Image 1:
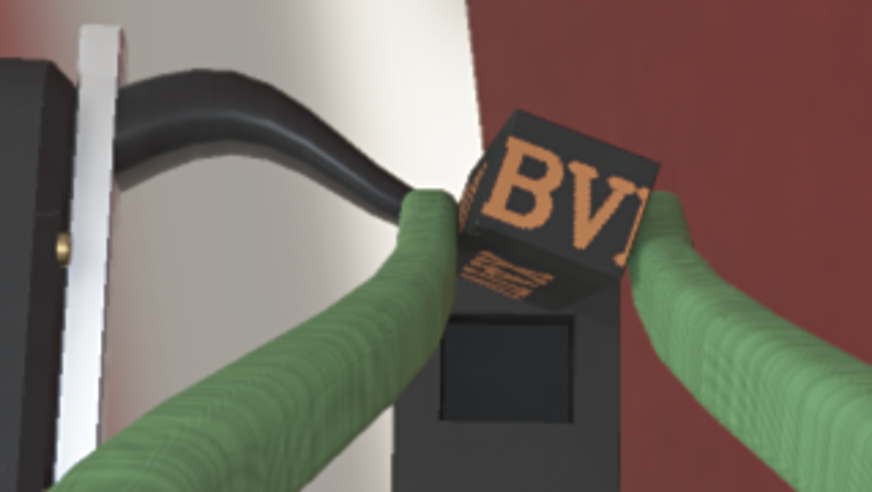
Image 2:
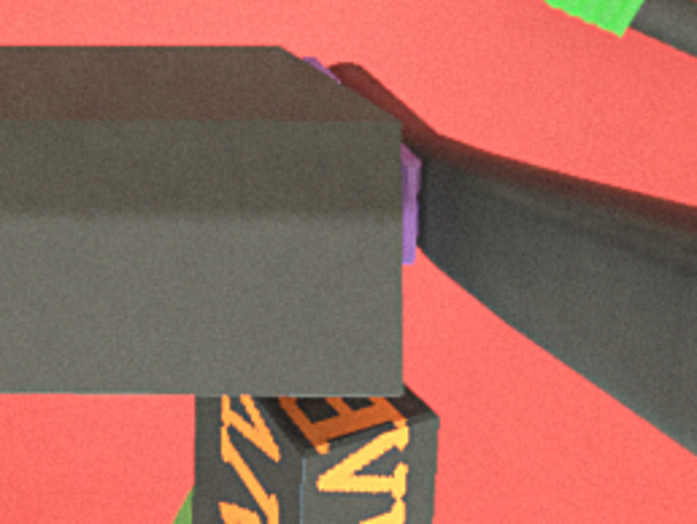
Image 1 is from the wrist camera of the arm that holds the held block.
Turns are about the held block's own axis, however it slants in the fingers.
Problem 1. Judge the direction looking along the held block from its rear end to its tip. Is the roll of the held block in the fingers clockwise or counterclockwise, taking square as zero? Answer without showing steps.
Clockwise
